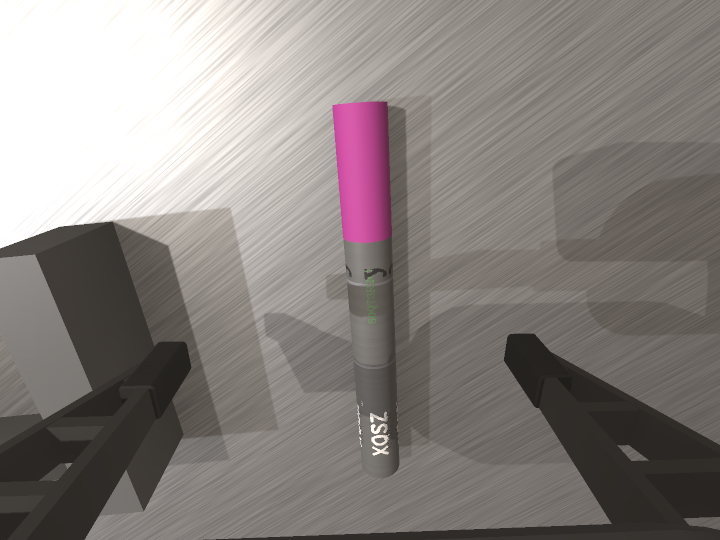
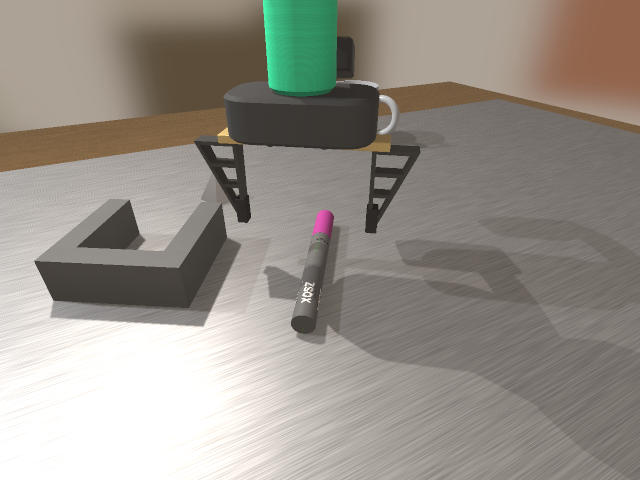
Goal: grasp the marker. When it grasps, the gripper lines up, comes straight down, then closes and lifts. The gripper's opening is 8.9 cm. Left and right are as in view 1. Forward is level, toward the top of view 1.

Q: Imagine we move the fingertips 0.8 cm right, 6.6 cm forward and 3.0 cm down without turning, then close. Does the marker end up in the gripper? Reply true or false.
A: true

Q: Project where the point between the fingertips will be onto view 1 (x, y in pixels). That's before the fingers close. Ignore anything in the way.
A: (374, 103)

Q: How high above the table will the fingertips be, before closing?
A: 0.7 cm
